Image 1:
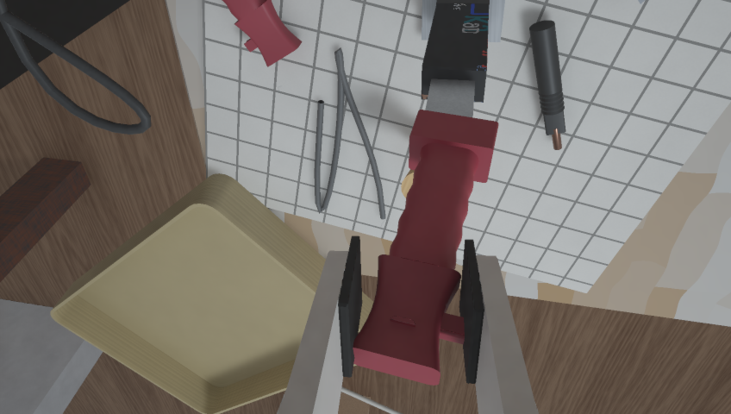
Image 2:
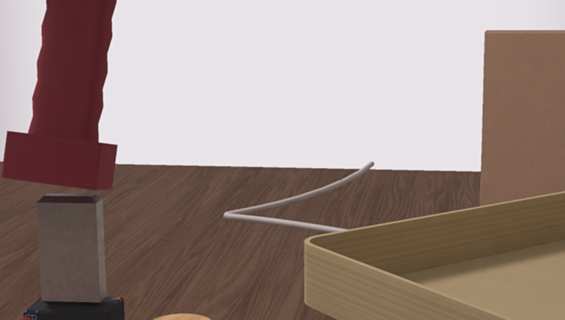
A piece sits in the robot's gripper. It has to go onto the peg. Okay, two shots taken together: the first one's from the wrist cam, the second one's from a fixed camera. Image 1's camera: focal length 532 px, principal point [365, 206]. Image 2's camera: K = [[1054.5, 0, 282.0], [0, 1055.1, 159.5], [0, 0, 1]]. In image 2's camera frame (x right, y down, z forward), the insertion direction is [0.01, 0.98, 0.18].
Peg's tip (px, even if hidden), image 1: [447, 128]
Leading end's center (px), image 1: [456, 132]
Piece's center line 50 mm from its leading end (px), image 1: [420, 266]
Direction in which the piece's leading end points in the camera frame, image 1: [0.28, -0.76, 0.58]
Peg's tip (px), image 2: [69, 194]
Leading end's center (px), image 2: [57, 183]
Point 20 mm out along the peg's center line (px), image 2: [65, 115]
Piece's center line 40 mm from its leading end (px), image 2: [77, 25]
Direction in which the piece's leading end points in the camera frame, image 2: [-0.13, 0.99, 0.00]
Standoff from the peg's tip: 3 mm
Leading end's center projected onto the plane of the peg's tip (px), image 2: [58, 194]
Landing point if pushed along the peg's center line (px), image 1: [456, 128]

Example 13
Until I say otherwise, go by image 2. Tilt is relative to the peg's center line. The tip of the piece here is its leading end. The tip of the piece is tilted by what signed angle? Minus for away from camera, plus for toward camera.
+9°

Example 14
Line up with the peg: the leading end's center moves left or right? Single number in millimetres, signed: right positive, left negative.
3

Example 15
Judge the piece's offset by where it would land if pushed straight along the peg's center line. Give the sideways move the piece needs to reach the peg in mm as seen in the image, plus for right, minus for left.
+3 mm

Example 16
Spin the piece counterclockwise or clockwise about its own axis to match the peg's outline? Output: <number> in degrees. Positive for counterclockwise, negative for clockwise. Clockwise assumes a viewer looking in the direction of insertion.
3

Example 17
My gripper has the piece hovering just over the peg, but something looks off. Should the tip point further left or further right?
Further right.

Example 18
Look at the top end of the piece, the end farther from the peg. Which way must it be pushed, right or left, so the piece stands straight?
Left
